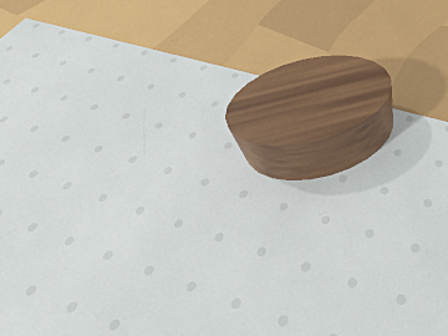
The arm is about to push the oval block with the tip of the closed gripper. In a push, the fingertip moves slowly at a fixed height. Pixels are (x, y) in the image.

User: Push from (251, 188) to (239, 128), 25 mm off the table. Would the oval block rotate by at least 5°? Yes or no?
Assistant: Yes
